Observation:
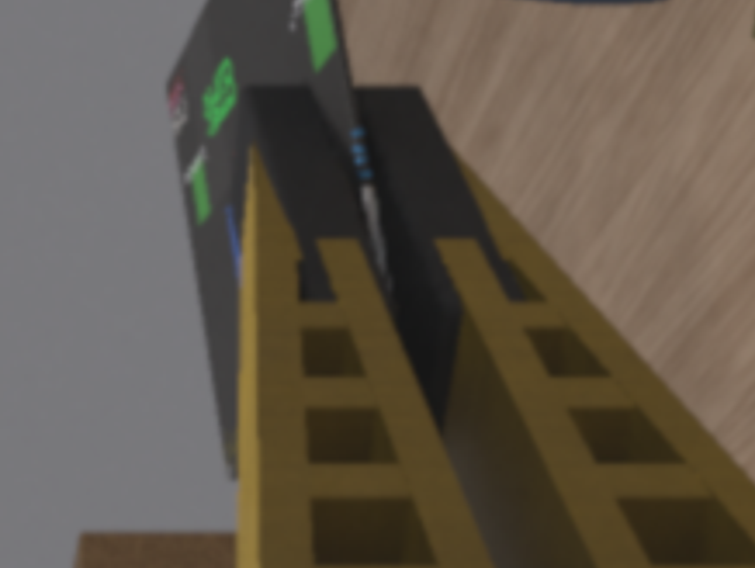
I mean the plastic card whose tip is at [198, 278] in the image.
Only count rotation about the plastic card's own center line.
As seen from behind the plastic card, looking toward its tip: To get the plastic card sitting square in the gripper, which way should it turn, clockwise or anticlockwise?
clockwise

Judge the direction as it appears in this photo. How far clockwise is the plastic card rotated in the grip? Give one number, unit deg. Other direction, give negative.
-7

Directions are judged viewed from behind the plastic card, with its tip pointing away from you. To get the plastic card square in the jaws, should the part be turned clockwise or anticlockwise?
clockwise

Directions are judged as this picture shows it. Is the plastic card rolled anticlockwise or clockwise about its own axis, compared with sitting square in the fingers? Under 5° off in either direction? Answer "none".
anticlockwise
